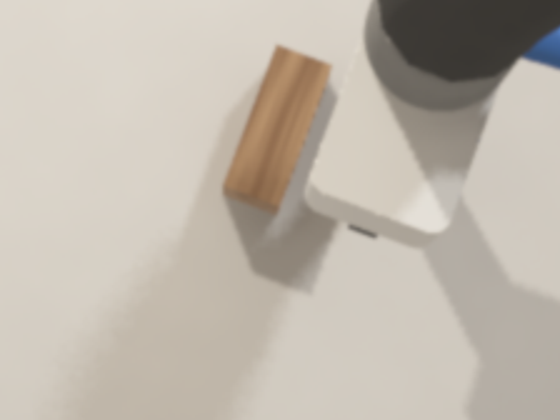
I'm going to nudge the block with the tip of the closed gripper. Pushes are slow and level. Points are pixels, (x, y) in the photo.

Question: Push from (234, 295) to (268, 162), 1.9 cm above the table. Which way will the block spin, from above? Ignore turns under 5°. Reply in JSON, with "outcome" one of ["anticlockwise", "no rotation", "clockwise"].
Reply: {"outcome": "no rotation"}

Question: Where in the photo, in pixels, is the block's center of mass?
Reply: (276, 131)
